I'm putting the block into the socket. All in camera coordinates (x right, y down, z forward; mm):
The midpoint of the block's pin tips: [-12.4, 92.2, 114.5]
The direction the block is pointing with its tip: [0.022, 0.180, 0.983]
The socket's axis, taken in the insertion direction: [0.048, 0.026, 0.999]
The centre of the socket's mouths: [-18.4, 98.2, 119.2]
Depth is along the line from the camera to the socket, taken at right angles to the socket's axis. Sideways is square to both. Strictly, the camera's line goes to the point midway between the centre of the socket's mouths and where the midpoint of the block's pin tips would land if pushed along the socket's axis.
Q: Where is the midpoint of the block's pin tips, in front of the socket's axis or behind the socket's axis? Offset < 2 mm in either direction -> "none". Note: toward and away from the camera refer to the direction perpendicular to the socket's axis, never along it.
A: in front
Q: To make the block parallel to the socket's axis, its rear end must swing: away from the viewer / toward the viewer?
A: away
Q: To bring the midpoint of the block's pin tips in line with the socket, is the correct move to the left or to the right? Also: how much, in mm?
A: 4.8 mm left
